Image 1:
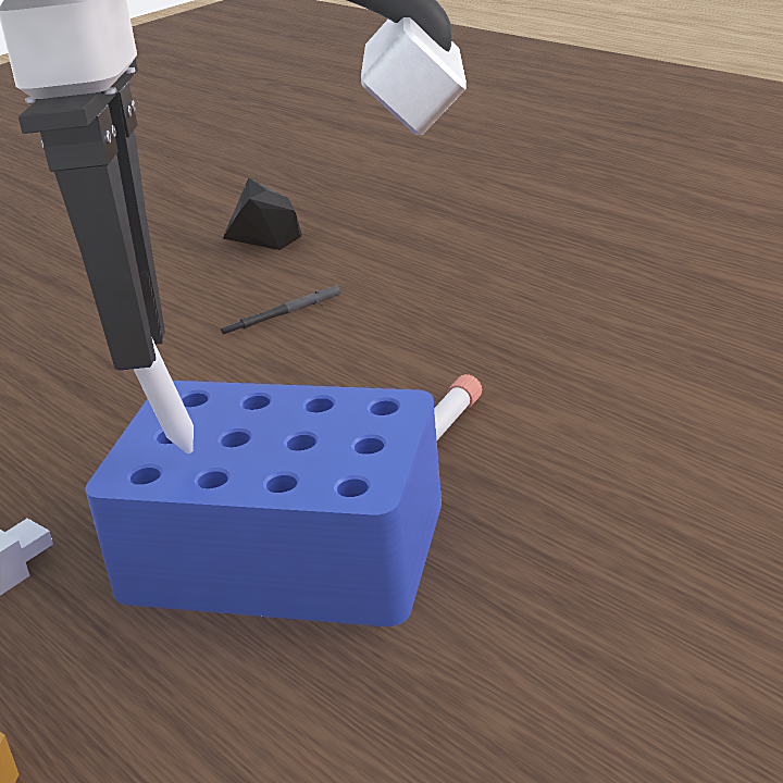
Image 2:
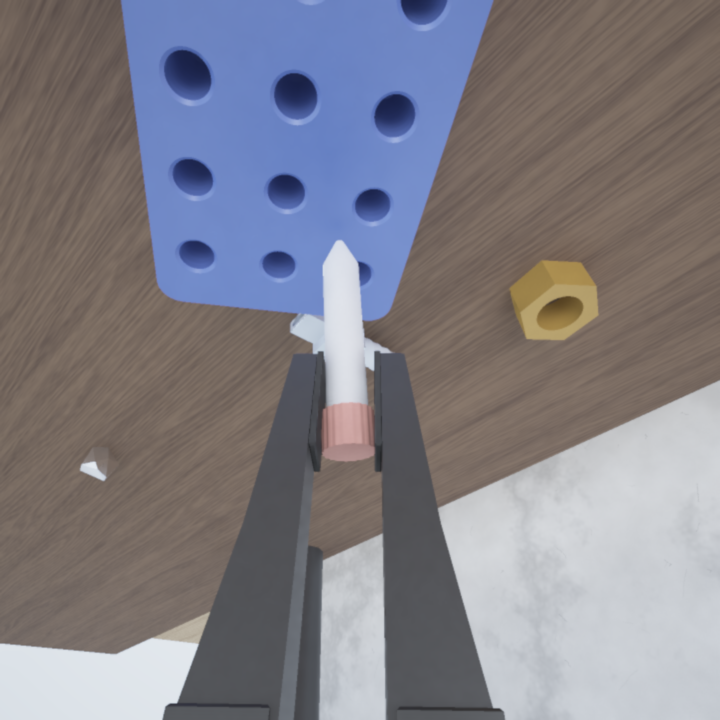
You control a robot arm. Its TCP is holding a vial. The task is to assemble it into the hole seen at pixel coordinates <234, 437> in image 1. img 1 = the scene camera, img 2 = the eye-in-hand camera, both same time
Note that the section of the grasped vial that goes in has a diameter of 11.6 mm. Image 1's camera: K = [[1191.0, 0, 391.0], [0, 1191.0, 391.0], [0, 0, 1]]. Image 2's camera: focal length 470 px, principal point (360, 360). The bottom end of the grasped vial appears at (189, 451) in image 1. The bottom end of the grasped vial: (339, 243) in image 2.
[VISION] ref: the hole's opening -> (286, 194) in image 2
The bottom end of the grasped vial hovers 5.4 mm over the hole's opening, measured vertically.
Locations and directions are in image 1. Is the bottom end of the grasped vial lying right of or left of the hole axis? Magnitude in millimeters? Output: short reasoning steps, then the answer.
Tip at (189, 451), hole at (234, 437)
Gap along the axis ≈ 5.4 mm
Pushed straight in, it lands at (192, 462)
Its miss has a component of 46.9 px left
Scale that way ≈ 2.46 px/mm
Offset = 46.9 / 2.46 = 19.1 mm
So: 19.1 mm left
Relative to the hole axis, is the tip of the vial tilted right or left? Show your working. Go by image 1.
Tip at (189, 451)
30 mm back along its center line: (160, 390)
If it were straight, that would be at (176, 388)
The difference has a component of 16.4 px left
At about 2.6 px/mm, that's 16.4 / 2.6 = 6.3 mm
Its tail end leans asin(6.3 / 30) = 12° that way, so its tip points right
So: Right
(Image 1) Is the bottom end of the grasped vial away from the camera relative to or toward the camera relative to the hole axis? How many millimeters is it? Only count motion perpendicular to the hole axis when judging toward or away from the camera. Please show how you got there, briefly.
Image 1: tip at (189, 451), hole at (234, 437)
Image 2: tip at (339, 243), hole at (286, 194)
Let g be the gap along the axis, d the offset away from image 1's camera, and s the offset to the right in image 1
s ≈ -19.1 mm
In image 1 it looks -2.2 mm out along the axis: 0.84 g + 0.54 d + 0.01 s = -2.2
In image 2 it looks 18.8 mm across the axis (right is positive): -0.92 d - 0.39 s = 18.8
Solving: g = 5.5 mm, d = -12.3 mm
So: 12.3 mm toward
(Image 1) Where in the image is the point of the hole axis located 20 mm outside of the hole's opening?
(227, 397)
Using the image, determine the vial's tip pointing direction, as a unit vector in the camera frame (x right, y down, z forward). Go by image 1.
[0.30, 0.82, 0.48]
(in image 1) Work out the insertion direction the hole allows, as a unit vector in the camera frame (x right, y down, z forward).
[0.08, 0.85, 0.52]
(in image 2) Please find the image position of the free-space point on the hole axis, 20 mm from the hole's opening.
(284, 227)
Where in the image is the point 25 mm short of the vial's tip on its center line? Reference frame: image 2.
(342, 302)
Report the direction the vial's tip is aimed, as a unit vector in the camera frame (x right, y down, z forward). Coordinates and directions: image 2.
[-0.06, -0.87, 0.50]
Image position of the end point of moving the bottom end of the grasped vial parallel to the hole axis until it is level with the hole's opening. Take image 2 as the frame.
(338, 234)
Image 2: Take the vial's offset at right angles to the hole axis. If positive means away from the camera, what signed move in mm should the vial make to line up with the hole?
-14.7 mm
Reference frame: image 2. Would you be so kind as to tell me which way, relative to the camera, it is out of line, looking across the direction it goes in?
Away from the camera
